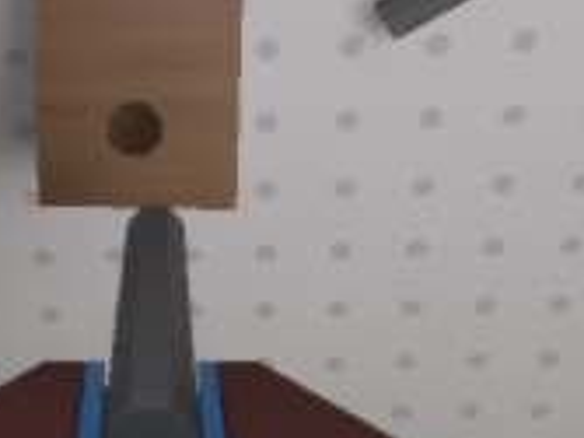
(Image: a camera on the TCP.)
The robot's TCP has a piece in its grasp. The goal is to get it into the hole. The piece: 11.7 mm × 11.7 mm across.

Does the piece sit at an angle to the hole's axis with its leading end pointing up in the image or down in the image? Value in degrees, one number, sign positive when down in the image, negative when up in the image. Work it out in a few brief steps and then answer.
Leading end at (155, 231)
50 mm back along its center line: (153, 327)
If it were straight, that would be at (147, 325)
The difference has a component of 1.9 px down in the image
At about 6.01 px/mm, that's 1.9 / 6.01 = 0.3 mm
Its tail end leans asin(0.3 / 50) = 0° that way
Answer: 0

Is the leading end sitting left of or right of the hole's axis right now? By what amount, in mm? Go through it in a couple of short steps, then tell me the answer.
Leading end at (155, 231), hole at (134, 129)
Gap along the axis ≈ 53.3 mm
Pushed straight in, it lands at (160, 171)
Its miss has a component of 26.7 px right
Scale that way ≈ 3.85 px/mm
Offset = 26.7 / 3.85 = 6.9 mm
Answer: right, 6.9 mm

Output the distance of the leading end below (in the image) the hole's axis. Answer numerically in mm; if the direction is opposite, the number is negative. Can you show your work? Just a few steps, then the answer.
Leading end at (155, 231), hole at (134, 129)
Gap along the axis ≈ 53.3 mm
Pushed straight in, it lands at (160, 171)
Its miss has a component of 41.8 px down in the image
Scale that way ≈ 3.77 px/mm
Offset = 41.8 / 3.77 = 11.1 mm
Answer: 11.1

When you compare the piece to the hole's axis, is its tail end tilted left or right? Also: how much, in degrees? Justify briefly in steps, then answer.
Leading end at (155, 231)
50 mm back along its center line: (153, 327)
If it were straight, that would be at (147, 325)
The difference has a component of 6.0 px right
At about 6.35 px/mm, that's 6.0 / 6.35 = 0.9 mm
Its tail end leans asin(0.9 / 50) = 1° that way, so its leading end points left
Answer: right, 1°
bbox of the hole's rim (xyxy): [108, 104, 160, 155]
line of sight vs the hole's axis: 11°
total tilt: 1°
